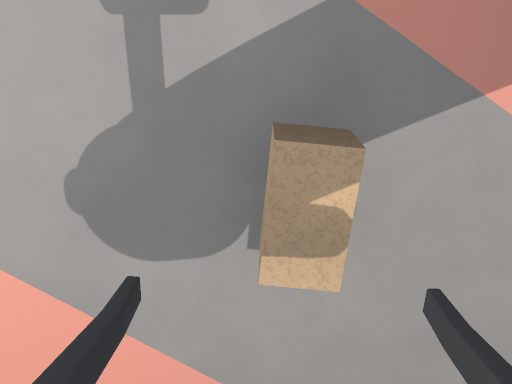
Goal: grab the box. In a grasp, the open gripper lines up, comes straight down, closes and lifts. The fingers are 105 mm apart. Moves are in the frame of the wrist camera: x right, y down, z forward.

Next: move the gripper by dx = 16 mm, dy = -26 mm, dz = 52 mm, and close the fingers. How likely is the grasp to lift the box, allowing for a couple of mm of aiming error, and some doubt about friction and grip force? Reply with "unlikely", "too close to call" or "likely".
too close to call

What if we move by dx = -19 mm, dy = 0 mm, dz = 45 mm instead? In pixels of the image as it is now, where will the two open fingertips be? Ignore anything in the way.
(124, 267) and (346, 277)
